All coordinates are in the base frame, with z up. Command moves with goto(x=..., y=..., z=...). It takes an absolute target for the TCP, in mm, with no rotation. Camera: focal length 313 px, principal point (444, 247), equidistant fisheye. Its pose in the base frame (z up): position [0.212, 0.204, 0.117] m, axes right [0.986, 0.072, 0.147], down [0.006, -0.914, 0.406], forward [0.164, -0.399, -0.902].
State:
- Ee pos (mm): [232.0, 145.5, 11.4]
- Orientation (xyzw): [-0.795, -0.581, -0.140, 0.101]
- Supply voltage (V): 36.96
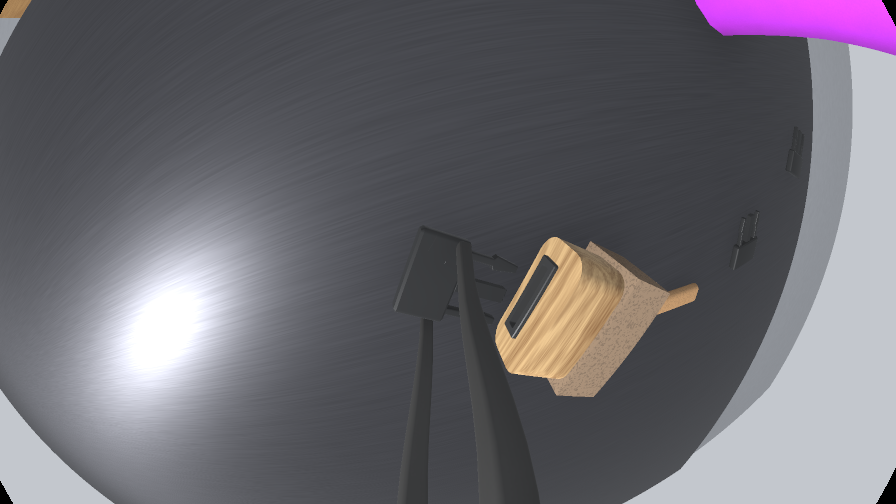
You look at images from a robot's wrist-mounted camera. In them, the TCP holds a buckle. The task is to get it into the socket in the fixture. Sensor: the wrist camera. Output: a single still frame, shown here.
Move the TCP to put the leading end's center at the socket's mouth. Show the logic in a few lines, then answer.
Now at [232.0, 145.5, 11.4]
Move by [11.1, -1.1, 1.0]
x: 232.0 + 11.1 = 243.1
y: 145.5 - 1.1 = 144.4
z: 11.4 + 1.0 = 12.4
Answer: goto(x=243.1, y=144.4, z=12.4)
